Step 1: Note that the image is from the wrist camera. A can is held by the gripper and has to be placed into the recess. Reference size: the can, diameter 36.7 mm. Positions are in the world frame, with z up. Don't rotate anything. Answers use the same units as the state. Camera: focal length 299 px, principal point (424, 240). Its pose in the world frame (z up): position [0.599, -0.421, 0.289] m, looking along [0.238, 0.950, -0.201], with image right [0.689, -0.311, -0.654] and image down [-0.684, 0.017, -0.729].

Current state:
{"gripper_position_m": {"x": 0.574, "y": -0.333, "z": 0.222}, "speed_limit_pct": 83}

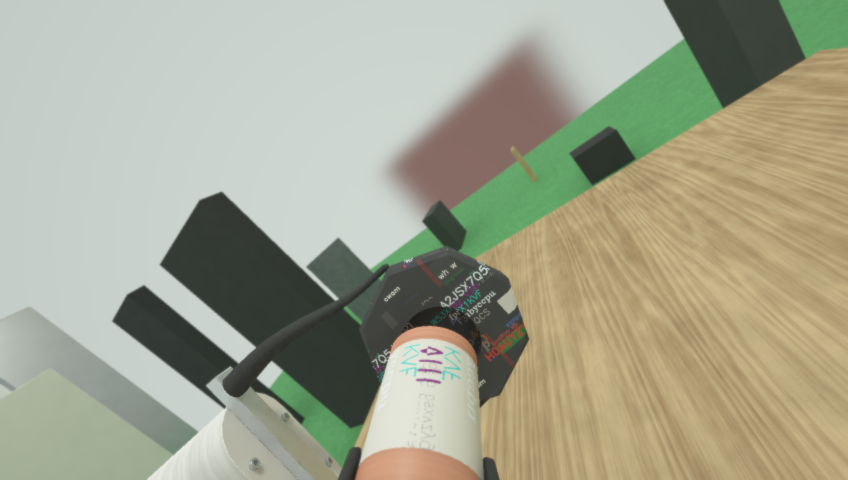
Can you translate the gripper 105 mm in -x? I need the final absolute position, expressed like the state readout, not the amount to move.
{"x": 0.469, "y": -0.333, "z": 0.222}
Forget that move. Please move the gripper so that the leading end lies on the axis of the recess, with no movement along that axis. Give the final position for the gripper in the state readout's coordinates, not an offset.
{"x": 0.576, "y": -0.334, "z": 0.220}
